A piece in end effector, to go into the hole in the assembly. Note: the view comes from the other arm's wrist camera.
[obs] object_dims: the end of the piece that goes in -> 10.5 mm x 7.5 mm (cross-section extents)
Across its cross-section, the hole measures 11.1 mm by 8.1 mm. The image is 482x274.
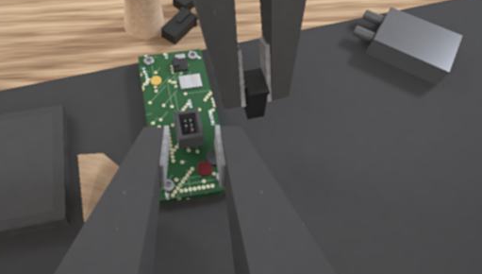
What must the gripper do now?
Tilt the piece's upper end 5.5° right and 2.4° farther from the camera, pivoting on its tip. Move the piece 26.9 mm left and 9.6 mm closer to the camera. Then guide it straight in.

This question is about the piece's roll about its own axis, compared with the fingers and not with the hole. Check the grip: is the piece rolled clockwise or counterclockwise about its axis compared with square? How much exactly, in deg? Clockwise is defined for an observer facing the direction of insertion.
0.0°
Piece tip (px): (252, 108)
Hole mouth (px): (188, 123)
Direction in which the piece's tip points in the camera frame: [0.10, 0.55, 0.83]
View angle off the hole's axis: 30.0°
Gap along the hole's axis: 7.2 mm
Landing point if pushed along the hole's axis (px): (250, 116)
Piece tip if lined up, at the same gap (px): (189, 115)
